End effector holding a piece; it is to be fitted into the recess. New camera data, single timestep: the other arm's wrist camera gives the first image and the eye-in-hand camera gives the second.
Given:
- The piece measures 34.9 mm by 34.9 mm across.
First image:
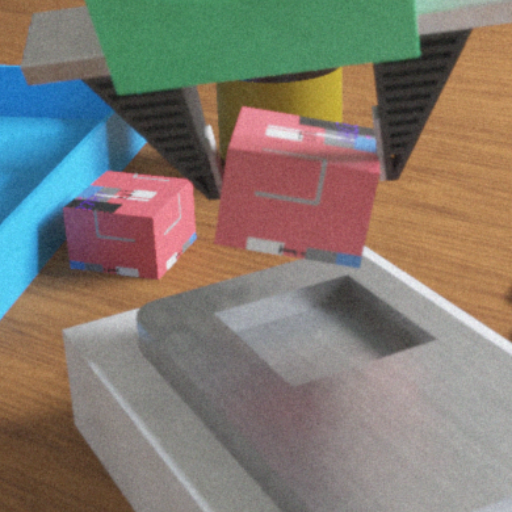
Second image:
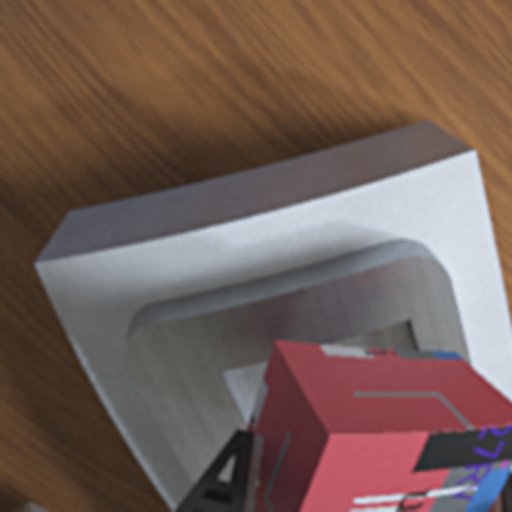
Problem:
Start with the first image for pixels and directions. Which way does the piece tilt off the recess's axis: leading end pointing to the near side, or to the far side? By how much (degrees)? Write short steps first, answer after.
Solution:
If it were straight, the piece would be seen about 65° from end-on
It's seen about 68° from end-on
Its tail end leans 68 - 65 = 3° to the far side, so its leading end points to the near side
Answer: 3° to the near side
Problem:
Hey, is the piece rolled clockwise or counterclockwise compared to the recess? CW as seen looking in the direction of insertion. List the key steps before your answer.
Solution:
Across its leading end, its midline runs from [221, 217] to [359, 240]
Matched to the recess, that would run from [229, 233] to [348, 225]
So it's rolled about 33° clockwise
Answer: clockwise
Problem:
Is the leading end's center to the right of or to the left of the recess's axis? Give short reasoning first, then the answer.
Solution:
Leading end at [290, 229], recess at [322, 326]
Gap along the axis ≈ 20.2 mm
Pushed straight in, it lands at [291, 300]
Its miss has a component of 30.3 px left
Scale that way ≈ 3.95 px/mm
Offset = 30.3 / 3.95 = 7.7 mm
Answer: left
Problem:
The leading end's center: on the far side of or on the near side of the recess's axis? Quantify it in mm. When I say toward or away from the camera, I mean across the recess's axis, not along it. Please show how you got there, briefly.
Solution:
The first image: leading end at [290, 229], recess at [322, 326]
The second image: leading end at [342, 425], recess at [342, 414]
Let g be the gap along the axis, d the offset away from the first image's camera, and s the offset to the right in the first image
s ≈ -7.7 mm
In the first image it looks 24.3 mm out along the axis: 0.87 g + 0.5 d + 0.01 s = 24.3
In the second image it looks 1.9 mm out along the axis: 0.67 g - 0.66 d + 0.34 s = 1.9
Solving: g = 20.2 mm, d = 13.6 mm
Answer: 13.6 mm to the far side
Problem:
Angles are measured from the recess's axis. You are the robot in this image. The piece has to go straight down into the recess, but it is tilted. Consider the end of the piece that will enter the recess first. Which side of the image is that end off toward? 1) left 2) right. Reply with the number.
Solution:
1
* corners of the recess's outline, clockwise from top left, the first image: [214, 313], [347, 274], [438, 339], [293, 387]
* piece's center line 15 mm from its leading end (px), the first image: [300, 173]
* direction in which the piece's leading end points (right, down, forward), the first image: [-0.14, 0.89, 0.44]
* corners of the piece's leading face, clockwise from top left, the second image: [274, 339], [455, 350], [396, 486], [226, 489]
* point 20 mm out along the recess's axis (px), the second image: [363, 476]
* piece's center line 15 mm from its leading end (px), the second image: [378, 478]
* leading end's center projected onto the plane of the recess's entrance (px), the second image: [323, 363]
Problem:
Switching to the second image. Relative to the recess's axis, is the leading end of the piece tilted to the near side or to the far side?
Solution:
near side
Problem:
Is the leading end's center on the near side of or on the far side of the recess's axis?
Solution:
near side
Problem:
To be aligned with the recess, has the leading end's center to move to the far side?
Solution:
yes
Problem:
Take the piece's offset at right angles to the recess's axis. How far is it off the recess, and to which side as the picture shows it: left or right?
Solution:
0.6 mm to the left
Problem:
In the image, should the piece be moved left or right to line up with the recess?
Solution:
Right
